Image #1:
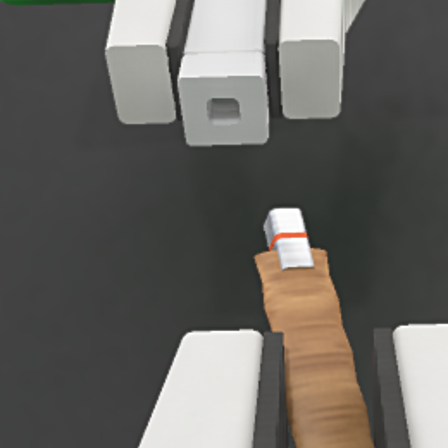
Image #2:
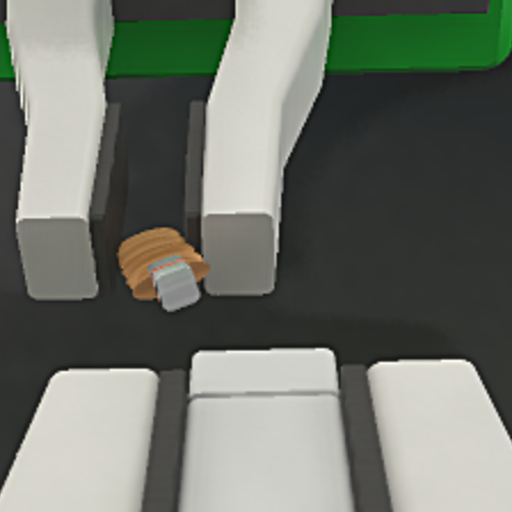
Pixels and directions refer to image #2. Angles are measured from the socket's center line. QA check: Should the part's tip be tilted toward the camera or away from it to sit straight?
The tip should be tilted 18° away from the camera.

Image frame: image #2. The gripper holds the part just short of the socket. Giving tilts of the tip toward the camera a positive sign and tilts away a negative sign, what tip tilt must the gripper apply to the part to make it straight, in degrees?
-18°

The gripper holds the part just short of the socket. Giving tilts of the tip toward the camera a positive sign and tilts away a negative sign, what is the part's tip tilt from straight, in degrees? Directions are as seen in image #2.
+18°

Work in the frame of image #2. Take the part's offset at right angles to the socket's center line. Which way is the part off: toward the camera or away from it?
Away from the camera, 0.9 mm.

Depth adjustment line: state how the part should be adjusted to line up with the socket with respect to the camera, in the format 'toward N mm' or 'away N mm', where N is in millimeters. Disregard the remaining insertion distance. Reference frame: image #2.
toward 0.9 mm

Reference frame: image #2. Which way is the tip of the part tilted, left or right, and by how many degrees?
Right, 10 degrees

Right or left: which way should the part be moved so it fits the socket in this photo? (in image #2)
right
